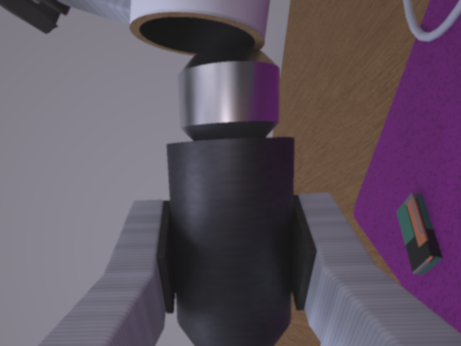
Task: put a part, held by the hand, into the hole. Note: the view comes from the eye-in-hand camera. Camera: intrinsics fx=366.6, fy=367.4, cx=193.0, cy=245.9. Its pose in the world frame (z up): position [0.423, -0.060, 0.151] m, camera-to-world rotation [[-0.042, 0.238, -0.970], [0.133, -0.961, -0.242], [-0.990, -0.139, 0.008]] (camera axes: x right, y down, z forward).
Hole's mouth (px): (197, 38)
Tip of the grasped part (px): (227, 57)
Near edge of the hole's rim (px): (196, 17)
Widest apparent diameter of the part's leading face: 72 px
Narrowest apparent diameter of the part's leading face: 18 px
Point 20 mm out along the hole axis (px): (185, 166)
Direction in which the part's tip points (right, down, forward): [-0.05, -0.97, -0.24]
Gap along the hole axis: 1 mm
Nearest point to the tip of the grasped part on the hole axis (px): (196, 45)
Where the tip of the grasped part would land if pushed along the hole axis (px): (228, 50)
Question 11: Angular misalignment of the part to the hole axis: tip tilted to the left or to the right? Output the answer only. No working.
Left
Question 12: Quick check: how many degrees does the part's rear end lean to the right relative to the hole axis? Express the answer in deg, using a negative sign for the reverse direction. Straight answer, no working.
8.6
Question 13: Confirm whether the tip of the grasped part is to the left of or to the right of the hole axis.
Right
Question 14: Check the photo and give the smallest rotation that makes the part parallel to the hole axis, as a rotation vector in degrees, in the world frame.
[-9, 0, 0]
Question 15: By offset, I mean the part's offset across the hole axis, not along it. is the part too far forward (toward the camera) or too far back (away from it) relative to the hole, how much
too far back, 5 mm
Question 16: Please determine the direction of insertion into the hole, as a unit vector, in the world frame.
[0.00, 1.00, 0.03]
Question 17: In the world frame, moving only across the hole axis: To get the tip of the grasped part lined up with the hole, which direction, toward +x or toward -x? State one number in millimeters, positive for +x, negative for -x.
5
